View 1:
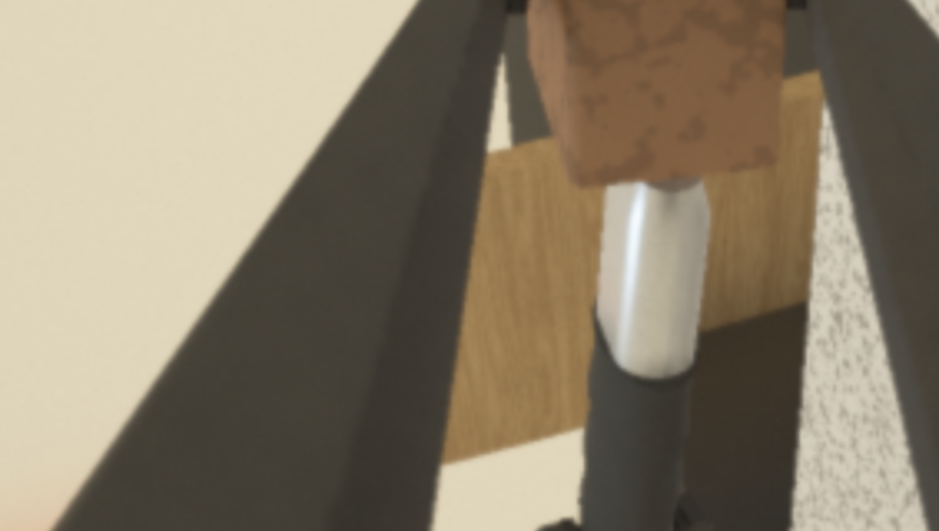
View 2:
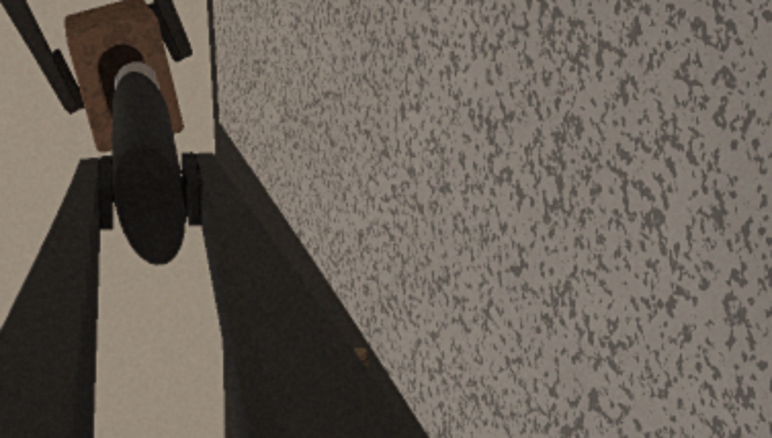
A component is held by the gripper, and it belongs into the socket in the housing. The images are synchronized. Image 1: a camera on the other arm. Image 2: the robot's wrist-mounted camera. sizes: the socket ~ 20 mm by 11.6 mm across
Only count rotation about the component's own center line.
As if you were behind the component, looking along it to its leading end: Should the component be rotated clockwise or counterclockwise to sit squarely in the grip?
Clockwise

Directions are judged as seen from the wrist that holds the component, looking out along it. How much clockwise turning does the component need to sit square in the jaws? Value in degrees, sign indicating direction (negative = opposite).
9

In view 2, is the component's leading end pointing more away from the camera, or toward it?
Away

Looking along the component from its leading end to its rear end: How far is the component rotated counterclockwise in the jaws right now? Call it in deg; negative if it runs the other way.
-9

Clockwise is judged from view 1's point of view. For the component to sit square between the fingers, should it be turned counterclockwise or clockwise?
Counterclockwise
